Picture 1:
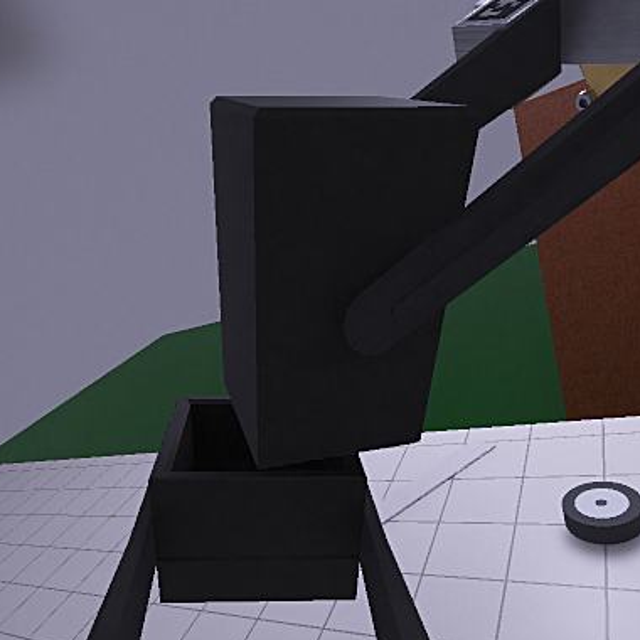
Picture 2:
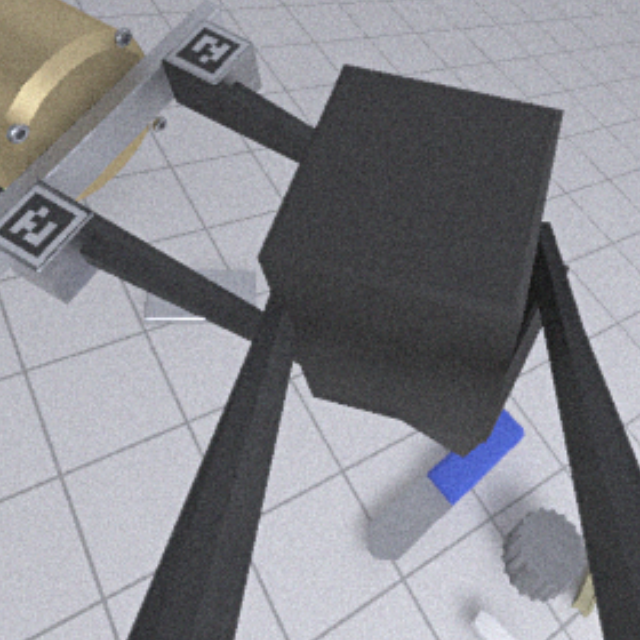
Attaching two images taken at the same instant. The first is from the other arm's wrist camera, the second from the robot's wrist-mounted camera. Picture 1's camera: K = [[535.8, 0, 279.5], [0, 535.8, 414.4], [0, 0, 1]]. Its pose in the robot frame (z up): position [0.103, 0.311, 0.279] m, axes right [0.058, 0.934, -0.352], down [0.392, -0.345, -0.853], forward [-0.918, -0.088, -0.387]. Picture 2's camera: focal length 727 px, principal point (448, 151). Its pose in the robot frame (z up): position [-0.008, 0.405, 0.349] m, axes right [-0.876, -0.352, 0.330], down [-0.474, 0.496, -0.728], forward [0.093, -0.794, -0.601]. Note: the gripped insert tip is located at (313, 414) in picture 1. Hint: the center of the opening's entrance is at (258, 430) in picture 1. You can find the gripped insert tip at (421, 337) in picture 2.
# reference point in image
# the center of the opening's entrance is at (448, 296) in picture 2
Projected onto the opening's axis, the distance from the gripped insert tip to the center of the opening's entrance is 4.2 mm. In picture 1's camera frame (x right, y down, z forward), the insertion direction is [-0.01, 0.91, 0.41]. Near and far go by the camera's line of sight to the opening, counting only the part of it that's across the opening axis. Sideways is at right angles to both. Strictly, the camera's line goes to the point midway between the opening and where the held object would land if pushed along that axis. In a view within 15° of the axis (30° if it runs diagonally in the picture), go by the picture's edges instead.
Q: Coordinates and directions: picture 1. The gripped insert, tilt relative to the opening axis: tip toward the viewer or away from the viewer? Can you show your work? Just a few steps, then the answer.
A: If it were straight, the gripped insert would be seen about 66° from end-on
It's seen about 57° from end-on
Its rear end leans 66 - 57 = 9° toward the viewer, so its tip points away from the viewer
Answer: away
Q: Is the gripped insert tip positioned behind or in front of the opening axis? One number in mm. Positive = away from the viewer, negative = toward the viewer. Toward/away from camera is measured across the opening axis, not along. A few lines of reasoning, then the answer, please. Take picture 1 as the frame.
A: Picture 1: tip at (313, 414), opening at (258, 430)
Picture 2: tip at (421, 337), opening at (448, 296)
Let g be the gap along the axis, d the offset away from picture 1's camera, and s the offset to the right in picture 1
s ≈ 12.4 mm
In picture 1 it looks 3.6 mm out along the axis: 0.9 g + 0.43 d - 0.02 s = 3.6
In picture 2 it looks -1.2 mm across the axis (right is positive): 0.99 d - 0.12 s = -1.2
Solving: g = 4.1 mm, d = 0.3 mm
Answer: 0.3
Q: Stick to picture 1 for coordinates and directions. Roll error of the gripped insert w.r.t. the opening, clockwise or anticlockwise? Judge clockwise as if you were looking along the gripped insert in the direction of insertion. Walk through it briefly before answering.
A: Across its tip, its midline runs from (244, 424) to (379, 404)
Matched to the opening, that would run from (242, 414) to (384, 413)
So it's rolled about 14° anticlockwise
Answer: anticlockwise
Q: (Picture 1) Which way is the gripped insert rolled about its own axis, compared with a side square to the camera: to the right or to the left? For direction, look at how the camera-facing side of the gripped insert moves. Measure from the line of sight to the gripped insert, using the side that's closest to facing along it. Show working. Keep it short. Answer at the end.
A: Across its tip, its midline runs from (244, 424) to (379, 404)
Square to the camera, that would run from (243, 410) to (385, 418)
So it's rolled about 21° to the right
Answer: right
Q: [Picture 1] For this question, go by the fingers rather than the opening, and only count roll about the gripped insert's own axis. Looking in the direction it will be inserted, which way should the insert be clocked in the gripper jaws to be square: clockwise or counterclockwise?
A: Counterclockwise
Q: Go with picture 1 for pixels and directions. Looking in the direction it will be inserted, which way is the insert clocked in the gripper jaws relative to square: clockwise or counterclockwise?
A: Clockwise
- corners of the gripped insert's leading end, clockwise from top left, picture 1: (229, 388), (352, 372), (411, 443), (262, 468)
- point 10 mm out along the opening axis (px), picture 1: (258, 389)
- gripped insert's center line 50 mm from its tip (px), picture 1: (327, 173)
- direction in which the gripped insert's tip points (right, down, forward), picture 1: [-0.01, 0.84, 0.54]
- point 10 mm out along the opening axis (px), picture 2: (456, 279)
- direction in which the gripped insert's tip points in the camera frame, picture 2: [-0.03, 0.58, 0.82]
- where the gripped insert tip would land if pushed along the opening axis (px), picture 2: (418, 343)
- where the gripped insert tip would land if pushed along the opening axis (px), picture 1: (313, 430)
